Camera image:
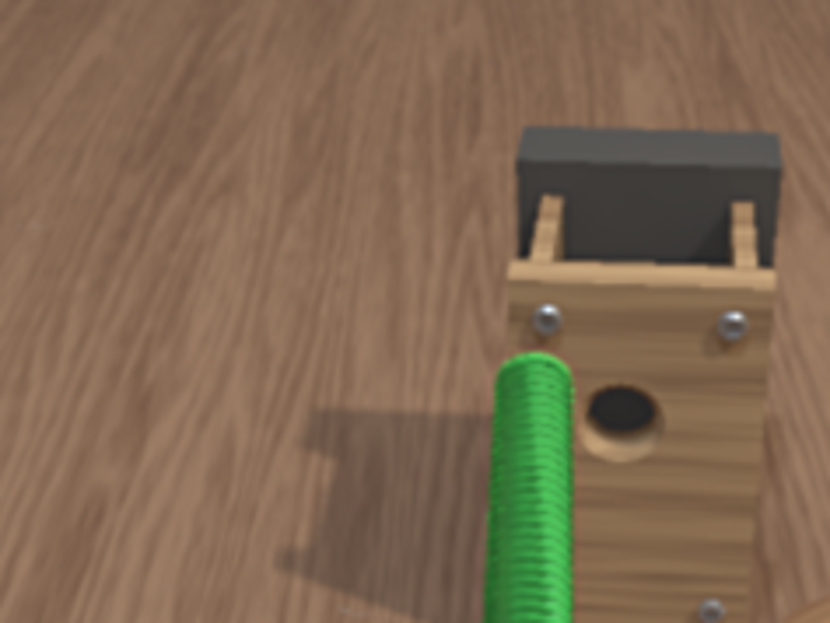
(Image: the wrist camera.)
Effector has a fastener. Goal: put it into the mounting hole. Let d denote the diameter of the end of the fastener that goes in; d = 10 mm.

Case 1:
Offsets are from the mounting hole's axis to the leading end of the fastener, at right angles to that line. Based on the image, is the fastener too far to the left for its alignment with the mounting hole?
Yes
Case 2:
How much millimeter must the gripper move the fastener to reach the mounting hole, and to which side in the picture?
12.1 mm to the right
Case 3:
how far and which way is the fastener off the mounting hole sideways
12.1 mm left
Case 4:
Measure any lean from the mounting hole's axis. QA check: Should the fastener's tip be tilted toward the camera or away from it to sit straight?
The tip should be tilted 11° away from the camera.
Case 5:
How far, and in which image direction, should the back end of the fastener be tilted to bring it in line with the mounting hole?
5° to the left
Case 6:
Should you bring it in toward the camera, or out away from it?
Out away from it
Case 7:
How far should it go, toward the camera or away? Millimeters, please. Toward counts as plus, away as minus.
-18.8 mm
